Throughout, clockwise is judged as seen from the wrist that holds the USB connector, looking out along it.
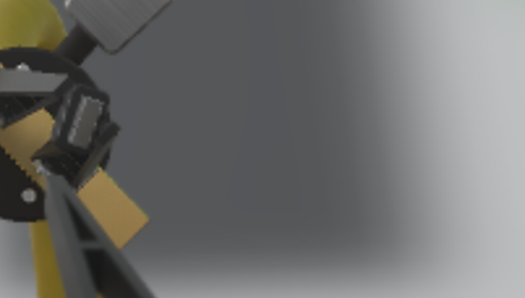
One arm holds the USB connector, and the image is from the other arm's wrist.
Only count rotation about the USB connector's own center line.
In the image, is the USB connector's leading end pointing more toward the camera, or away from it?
toward

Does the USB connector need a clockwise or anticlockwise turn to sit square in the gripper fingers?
anticlockwise

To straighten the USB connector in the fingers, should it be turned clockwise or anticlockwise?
anticlockwise
